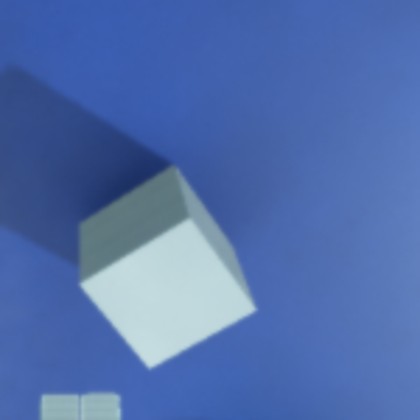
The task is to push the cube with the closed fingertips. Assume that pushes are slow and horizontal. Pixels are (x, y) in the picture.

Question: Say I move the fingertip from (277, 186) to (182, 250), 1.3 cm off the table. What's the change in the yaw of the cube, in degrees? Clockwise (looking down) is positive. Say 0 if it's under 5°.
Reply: 0

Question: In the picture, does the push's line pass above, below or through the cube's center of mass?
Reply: Through it

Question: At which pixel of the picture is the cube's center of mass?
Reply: (162, 264)

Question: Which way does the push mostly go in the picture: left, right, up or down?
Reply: left
